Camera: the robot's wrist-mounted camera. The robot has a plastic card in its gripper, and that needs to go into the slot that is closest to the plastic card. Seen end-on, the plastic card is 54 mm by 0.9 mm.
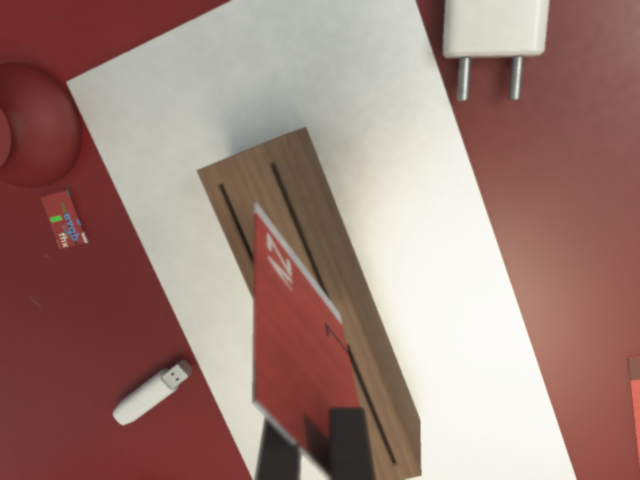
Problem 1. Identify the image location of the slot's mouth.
[300, 233]
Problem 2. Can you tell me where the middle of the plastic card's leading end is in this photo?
[299, 261]
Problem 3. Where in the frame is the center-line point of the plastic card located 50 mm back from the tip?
[312, 360]
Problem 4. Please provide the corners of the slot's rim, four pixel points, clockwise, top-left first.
[270, 166], [274, 165], [328, 297], [324, 299]
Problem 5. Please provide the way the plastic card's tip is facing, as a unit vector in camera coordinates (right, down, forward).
[-0.09, -0.48, 0.87]
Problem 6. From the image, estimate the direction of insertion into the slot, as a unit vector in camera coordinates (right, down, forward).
[0.18, -0.26, 0.95]
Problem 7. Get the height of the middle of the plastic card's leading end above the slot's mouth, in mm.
14.4 mm
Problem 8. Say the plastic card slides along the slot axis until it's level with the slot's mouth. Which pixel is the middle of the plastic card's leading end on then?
[307, 249]
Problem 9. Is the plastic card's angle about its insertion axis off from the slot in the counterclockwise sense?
Yes.
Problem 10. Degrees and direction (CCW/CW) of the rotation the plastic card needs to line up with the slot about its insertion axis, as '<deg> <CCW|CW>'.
9 CW
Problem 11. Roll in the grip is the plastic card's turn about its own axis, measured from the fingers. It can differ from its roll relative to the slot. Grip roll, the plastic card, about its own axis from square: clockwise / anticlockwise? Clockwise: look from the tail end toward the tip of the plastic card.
Anticlockwise
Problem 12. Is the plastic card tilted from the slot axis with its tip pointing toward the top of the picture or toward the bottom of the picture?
Up
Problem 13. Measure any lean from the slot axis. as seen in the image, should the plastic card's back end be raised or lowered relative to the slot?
it should be raised.
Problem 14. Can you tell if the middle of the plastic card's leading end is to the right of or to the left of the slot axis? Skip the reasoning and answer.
Right
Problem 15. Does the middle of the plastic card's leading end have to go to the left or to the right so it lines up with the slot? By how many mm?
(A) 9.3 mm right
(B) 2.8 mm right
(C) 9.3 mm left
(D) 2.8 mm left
D
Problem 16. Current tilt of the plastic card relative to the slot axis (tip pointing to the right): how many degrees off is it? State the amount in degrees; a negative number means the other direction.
-15
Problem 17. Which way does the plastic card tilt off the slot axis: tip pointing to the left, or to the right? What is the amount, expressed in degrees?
Left, 15°
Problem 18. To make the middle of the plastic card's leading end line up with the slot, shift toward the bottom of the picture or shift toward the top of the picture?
Up
